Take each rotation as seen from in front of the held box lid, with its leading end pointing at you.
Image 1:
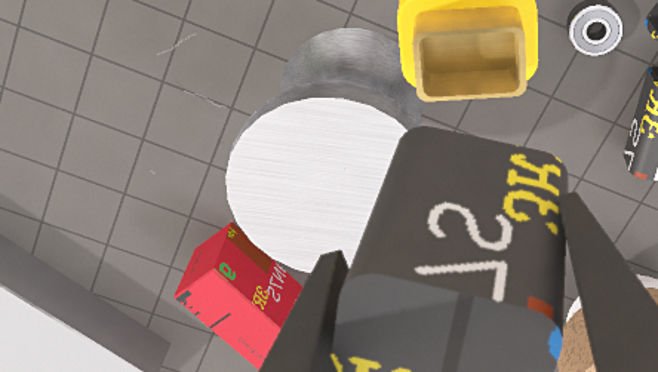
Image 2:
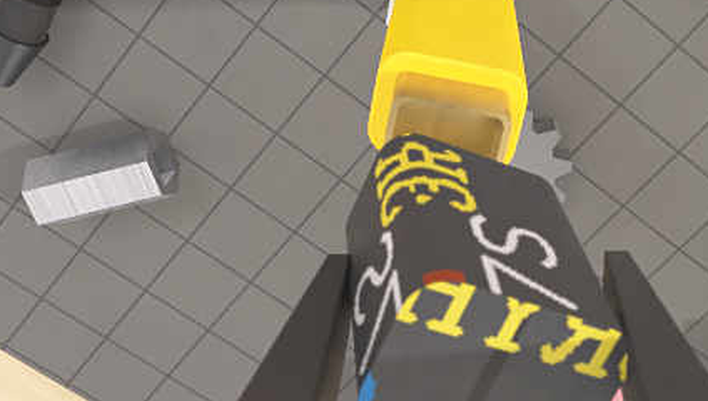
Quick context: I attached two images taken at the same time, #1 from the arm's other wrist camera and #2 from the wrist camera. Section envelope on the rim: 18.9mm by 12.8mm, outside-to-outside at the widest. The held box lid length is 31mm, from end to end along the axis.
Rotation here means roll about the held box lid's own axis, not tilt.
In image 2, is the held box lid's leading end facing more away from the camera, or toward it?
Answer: Away
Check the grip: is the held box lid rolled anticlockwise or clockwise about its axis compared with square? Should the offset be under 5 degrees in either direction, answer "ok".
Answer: Anticlockwise
